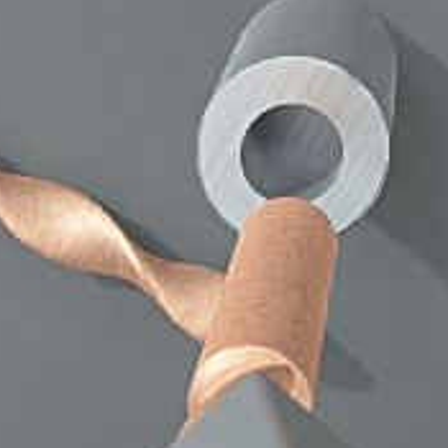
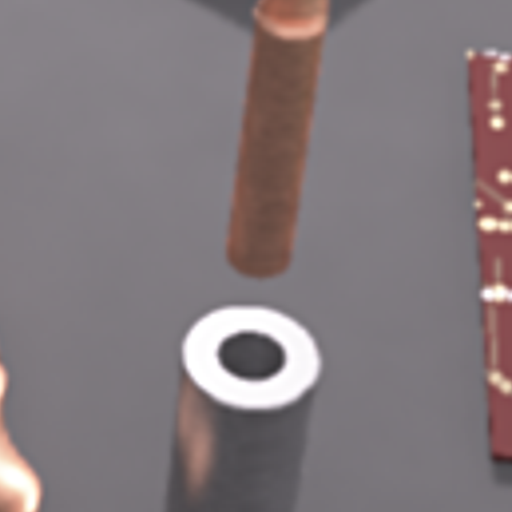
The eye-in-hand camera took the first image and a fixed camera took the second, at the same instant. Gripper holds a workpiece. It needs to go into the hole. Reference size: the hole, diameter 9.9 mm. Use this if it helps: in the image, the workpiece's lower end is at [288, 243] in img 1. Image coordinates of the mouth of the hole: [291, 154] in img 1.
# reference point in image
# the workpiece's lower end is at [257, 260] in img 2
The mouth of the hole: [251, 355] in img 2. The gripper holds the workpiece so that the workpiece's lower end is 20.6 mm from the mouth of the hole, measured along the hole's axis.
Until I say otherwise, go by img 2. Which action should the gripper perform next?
Shift the workpiece 0.9 mm to the right and 2.9 mm further from the camera. Then guide it straight in.

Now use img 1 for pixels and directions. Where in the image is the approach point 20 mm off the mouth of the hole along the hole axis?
[276, 209]

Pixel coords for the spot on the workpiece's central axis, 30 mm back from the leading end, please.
[261, 353]

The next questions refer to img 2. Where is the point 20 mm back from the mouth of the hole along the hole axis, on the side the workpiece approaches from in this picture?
[266, 248]

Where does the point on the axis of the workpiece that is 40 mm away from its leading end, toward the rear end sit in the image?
[290, 22]

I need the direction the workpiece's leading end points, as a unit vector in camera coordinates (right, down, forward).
[-0.12, 0.79, 0.60]

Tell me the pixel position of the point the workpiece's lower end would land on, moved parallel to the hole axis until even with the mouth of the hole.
[242, 370]

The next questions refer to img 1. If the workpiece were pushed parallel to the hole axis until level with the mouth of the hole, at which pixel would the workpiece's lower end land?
[302, 184]

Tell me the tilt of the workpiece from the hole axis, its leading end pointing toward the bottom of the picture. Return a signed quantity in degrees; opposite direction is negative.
0
